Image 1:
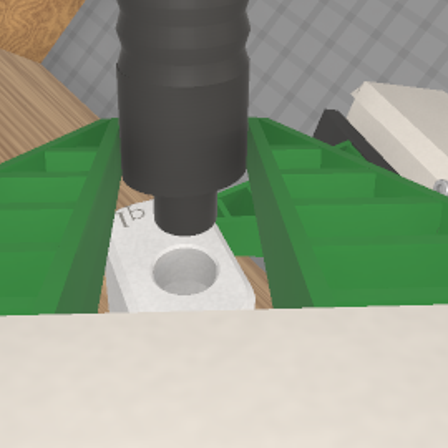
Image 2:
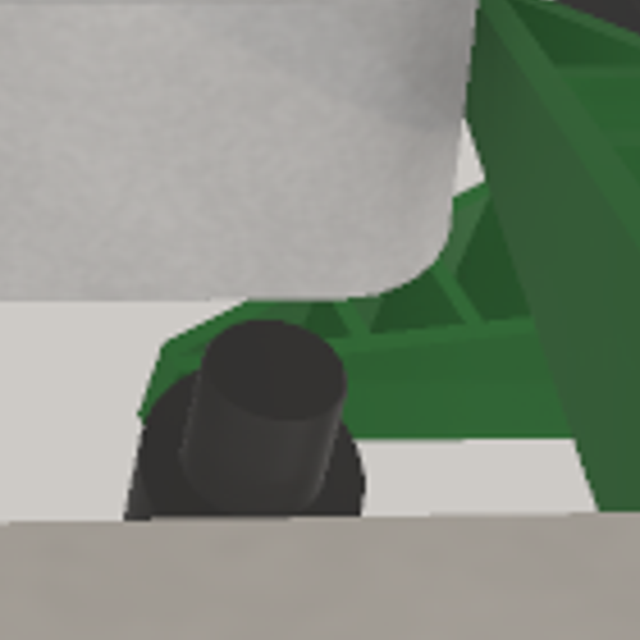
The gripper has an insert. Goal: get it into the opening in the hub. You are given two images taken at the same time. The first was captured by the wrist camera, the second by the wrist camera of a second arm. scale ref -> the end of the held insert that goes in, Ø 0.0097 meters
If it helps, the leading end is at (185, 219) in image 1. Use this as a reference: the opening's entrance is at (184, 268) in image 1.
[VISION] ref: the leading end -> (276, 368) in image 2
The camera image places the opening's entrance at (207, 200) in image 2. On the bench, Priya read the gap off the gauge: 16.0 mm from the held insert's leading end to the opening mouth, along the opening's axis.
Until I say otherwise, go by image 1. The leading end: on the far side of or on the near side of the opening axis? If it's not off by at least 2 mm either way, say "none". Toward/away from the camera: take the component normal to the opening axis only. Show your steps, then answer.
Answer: Image 1: leading end at (185, 219), opening at (184, 268)
Image 2: leading end at (276, 368), opening at (207, 200)
Let g be the gap along the axis, d the offset away from image 1's camera, and s the offset to the right in image 1
s ≈ 0.2 mm
In image 1 it looks 7.5 mm out along the axis: 0.69 g + 0.72 d = 7.5
In image 2 it looks 4.7 mm across the axis (right is positive): -0.93 d + 0.36 s = 4.7
Solving: g = 16.1 mm, d = -5.0 mm
=> near side

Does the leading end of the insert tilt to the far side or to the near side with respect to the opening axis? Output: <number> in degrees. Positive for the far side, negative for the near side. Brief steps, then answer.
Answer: If it were straight, the insert would be seen about 48° from end-on
It's seen about 57° from end-on
Its back end leans 57 - 48 = 9° to the far side, so its leading end points to the near side
=> -9
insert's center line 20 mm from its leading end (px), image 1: (184, 101)
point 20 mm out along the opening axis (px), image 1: (184, 178)
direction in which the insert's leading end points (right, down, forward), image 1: [-0.02, 0.91, 0.42]
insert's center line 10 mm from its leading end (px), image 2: (249, 475)
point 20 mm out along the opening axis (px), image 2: (202, 429)
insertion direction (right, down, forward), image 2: [0.04, -0.81, -0.59]
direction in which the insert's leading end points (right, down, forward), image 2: [0.18, -0.83, -0.53]
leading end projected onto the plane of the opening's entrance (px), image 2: (286, 183)
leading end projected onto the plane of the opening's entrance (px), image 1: (186, 290)

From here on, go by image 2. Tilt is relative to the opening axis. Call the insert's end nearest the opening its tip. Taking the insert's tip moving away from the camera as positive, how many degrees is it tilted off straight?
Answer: 3°
